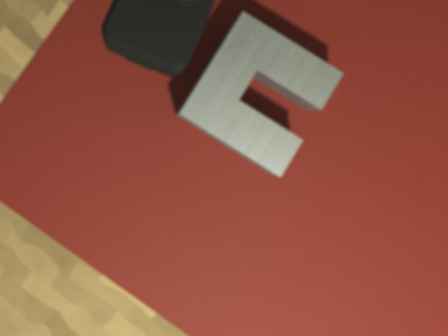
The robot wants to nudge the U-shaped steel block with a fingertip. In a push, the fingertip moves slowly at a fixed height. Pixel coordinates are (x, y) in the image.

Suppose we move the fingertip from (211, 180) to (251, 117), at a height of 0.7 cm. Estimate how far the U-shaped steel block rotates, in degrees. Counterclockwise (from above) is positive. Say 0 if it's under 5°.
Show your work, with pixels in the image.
In the image, it goes mostly up.
The center of mass is at (252, 92).
The push's line passes right of the center of mass.
Pushing up, right of the center of mass, turns it counterclockwise.
Answer: 12
